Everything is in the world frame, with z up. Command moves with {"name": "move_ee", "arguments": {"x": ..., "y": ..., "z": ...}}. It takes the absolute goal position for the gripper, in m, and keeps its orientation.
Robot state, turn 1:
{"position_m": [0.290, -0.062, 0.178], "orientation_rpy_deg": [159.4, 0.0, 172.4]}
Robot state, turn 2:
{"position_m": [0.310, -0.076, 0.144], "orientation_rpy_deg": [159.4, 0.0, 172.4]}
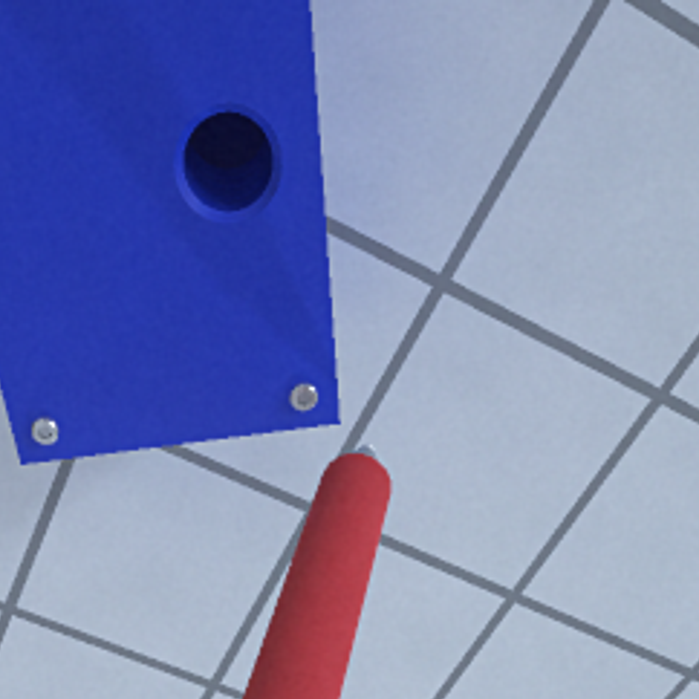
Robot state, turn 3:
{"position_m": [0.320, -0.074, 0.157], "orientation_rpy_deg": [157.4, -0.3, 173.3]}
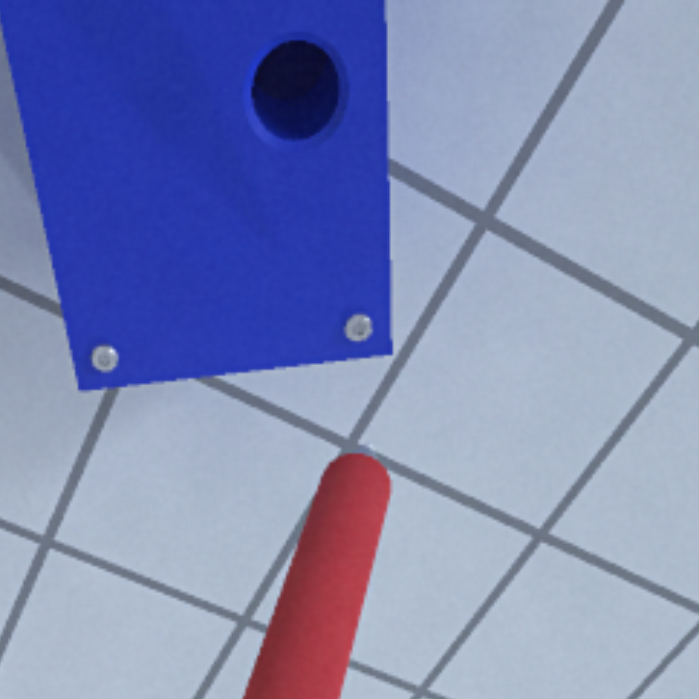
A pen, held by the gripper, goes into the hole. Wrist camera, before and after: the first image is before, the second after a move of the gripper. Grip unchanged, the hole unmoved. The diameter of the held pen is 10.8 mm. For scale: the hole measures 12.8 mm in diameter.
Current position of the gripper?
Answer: [0.320, -0.074, 0.157]

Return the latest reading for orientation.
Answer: [157.4, -0.3, 173.3]

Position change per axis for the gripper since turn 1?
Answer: [0.030, -0.012, -0.021]

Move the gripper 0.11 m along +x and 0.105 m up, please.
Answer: {"name": "move_ee", "arguments": {"x": 0.430, "y": -0.074, "z": 0.262}}
